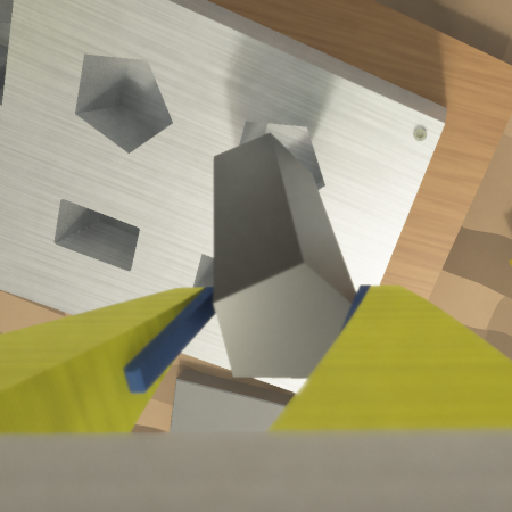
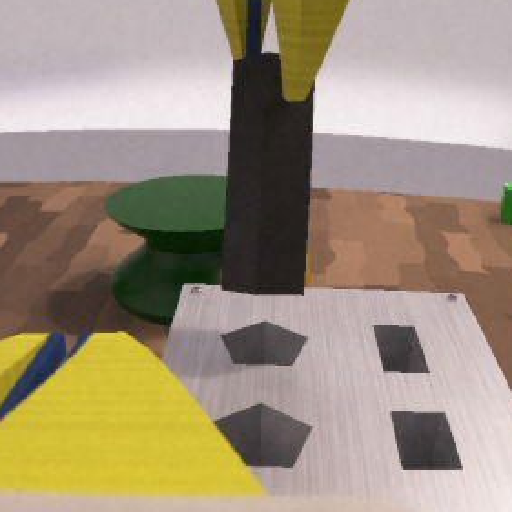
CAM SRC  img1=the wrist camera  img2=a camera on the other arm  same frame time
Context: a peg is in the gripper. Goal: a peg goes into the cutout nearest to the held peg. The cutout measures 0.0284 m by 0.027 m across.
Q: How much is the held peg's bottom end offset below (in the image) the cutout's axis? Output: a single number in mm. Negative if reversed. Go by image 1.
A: 0

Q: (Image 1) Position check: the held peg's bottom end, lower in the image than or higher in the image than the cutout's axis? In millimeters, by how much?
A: 0 mm

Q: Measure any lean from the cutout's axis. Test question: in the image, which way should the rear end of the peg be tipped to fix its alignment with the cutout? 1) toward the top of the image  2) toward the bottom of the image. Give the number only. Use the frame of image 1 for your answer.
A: 1

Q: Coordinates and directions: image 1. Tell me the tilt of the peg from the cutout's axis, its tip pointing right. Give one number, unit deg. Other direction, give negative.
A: -19

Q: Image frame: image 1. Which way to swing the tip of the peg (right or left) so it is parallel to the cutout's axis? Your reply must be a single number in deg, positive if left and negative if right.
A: -19

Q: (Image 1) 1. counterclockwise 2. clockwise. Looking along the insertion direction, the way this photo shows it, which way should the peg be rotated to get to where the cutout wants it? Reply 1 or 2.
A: 2

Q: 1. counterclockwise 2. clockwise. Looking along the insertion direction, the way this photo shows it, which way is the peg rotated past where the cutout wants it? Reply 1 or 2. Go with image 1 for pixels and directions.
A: 1
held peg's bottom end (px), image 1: [262, 180]
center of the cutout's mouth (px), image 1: [277, 166]
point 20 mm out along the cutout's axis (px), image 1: [256, 180]
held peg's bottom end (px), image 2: [265, 291]
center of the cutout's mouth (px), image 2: [264, 343]
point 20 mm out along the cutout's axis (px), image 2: [265, 286]
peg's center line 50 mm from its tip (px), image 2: [273, 127]
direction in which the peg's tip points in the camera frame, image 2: [-0.05, 0.99, 0.16]
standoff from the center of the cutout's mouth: 18 mm
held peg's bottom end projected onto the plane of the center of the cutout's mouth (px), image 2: [264, 342]
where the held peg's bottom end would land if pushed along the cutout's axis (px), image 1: [281, 167]
